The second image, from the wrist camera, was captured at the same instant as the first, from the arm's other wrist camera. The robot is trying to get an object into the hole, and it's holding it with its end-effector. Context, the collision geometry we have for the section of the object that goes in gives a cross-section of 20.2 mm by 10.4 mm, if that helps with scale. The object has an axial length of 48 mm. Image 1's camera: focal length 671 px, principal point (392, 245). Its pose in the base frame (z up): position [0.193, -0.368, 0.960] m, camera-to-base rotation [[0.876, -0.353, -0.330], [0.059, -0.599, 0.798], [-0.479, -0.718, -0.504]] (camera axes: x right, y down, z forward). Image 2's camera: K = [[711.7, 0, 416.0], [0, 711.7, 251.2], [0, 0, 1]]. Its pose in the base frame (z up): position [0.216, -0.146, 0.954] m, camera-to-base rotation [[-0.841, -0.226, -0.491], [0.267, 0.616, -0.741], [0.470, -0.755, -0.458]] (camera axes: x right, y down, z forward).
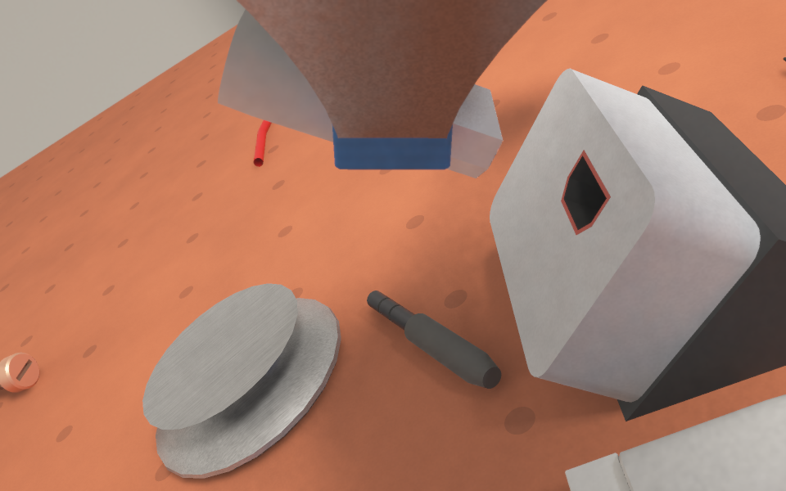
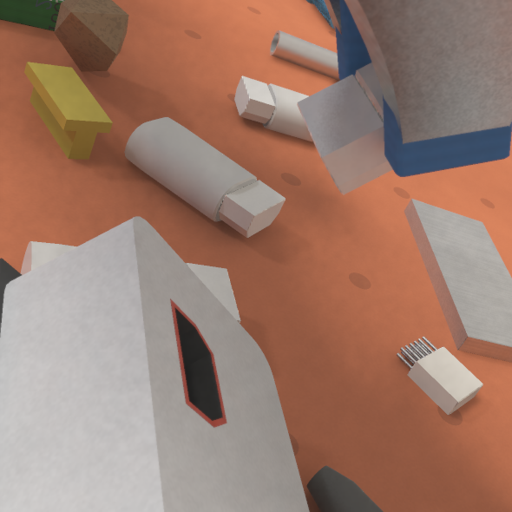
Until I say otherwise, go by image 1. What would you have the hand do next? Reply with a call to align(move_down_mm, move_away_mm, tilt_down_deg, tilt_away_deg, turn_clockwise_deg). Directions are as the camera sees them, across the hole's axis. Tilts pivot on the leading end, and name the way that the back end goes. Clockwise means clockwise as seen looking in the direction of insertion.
align(4.8, 23.3, 0, 0, -4)
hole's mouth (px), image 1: (582, 195)
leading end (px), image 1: (485, 137)
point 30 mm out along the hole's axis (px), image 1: (466, 155)
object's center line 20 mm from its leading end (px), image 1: (386, 103)
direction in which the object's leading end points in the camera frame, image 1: [0.94, 0.28, 0.21]
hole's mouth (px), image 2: (199, 368)
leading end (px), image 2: (320, 152)
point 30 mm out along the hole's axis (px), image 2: (358, 284)
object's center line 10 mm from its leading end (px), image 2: (371, 126)
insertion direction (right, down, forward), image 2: [-0.89, 0.46, -0.01]
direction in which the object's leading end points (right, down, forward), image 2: [-0.89, 0.46, -0.02]
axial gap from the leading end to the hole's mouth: 34 mm
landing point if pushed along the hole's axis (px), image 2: (143, 244)
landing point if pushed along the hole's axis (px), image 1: (639, 191)
